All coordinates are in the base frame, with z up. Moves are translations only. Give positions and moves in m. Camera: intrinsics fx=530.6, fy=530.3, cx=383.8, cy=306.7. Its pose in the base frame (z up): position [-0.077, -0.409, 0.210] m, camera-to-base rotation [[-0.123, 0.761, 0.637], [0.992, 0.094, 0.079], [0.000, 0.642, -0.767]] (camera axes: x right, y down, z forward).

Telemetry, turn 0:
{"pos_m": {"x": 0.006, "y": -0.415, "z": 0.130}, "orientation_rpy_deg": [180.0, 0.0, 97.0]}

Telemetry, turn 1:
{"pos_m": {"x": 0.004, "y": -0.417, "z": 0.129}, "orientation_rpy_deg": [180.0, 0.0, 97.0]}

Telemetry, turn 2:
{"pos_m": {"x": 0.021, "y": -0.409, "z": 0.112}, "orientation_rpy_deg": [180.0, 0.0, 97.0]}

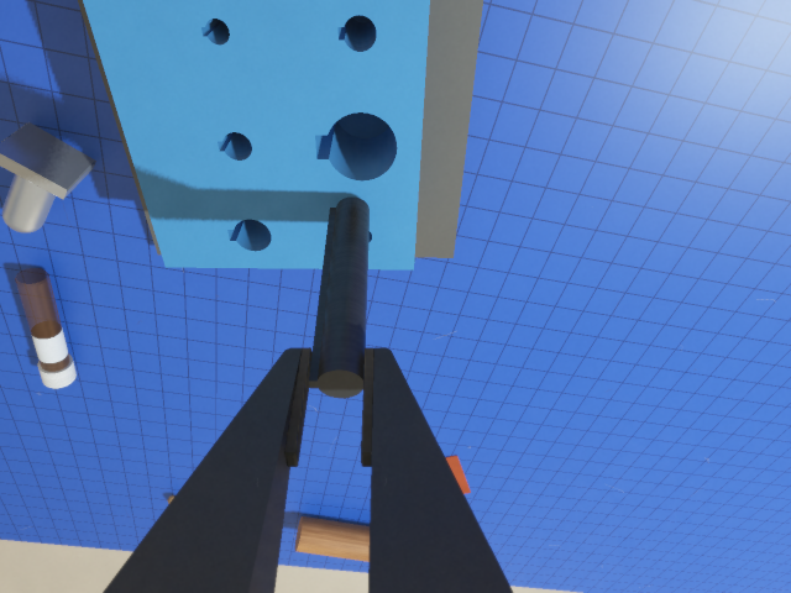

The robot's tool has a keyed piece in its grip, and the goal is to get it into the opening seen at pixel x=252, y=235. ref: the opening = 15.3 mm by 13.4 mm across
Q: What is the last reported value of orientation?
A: [180.0, 0.0, 97.0]
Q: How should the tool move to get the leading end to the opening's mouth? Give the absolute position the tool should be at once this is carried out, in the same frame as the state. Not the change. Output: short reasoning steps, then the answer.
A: Now at {"x": 0.021, "y": -0.409, "z": 0.112}
Move by {"x": 0.015, "y": -0.035, "z": -0.002}
x: 0.021 + 0.015 = 0.036
y: -0.409 - 0.035 = -0.444
z: 0.112 - 0.002 = 0.110
Final answer: {"x": 0.036, "y": -0.444, "z": 0.110}
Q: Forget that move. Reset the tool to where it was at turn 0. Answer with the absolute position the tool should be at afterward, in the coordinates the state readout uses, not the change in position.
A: {"x": 0.006, "y": -0.415, "z": 0.130}
